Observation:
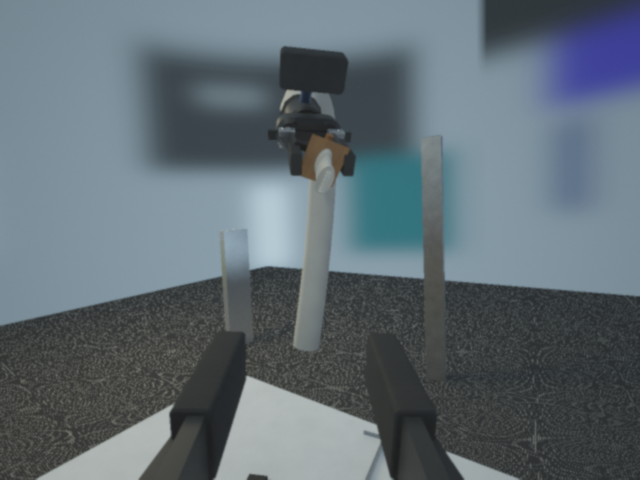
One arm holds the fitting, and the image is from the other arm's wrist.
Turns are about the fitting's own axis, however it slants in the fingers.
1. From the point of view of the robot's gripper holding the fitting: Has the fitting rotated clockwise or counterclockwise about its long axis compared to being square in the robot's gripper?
Counterclockwise
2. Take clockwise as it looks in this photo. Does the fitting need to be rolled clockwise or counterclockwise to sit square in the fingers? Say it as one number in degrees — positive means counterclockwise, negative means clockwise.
17
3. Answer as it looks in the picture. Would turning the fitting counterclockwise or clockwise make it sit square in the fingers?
Counterclockwise
